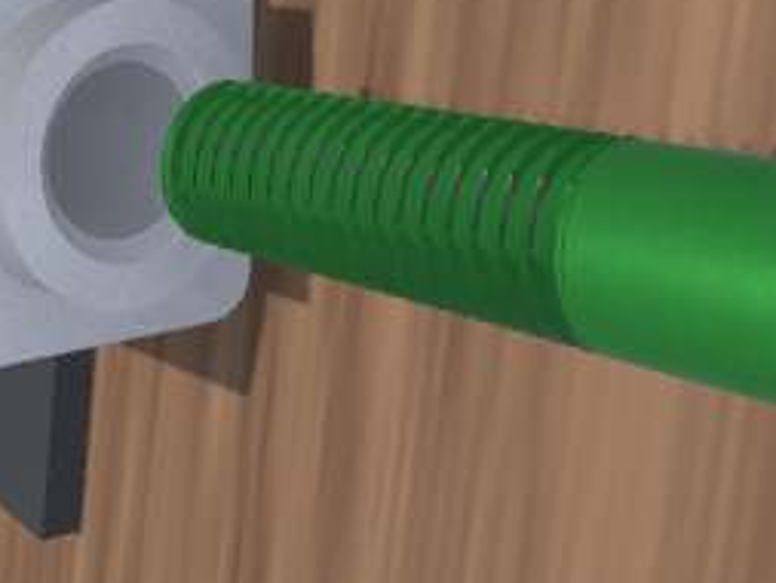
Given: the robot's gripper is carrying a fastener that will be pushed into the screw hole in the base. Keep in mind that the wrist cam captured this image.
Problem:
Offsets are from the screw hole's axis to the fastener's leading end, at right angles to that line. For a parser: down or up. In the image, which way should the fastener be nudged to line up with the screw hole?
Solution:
down

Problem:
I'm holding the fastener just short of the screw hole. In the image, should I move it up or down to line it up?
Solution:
down

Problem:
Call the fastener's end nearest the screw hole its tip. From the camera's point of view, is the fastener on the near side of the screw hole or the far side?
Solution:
The far side.

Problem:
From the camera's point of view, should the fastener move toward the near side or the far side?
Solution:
Toward the near side.

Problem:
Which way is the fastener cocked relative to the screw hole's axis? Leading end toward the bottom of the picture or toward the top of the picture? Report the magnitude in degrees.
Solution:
1° down
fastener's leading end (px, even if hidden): (223, 160)
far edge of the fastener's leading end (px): (278, 174)
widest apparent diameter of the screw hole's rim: 182 px
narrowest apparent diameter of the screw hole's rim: 143 px
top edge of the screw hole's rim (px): (155, 65)
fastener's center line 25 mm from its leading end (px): (412, 201)
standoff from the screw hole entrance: 7.2 mm
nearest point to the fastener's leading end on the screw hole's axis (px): (179, 164)
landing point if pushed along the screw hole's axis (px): (177, 150)
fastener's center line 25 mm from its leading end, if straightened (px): (413, 205)
